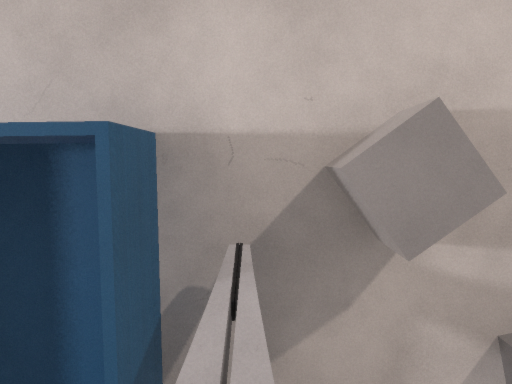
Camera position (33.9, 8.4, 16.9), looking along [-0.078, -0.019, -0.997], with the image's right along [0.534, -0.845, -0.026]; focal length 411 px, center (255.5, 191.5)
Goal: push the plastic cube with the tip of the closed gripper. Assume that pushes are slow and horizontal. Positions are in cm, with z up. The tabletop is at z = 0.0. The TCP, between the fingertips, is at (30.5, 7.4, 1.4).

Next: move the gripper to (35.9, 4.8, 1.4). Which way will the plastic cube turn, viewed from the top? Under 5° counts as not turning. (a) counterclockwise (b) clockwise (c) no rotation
b

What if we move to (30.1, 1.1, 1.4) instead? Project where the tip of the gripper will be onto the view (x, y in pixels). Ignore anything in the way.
(374, 348)

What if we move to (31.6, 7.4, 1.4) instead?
(255, 227)

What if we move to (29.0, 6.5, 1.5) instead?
(238, 297)
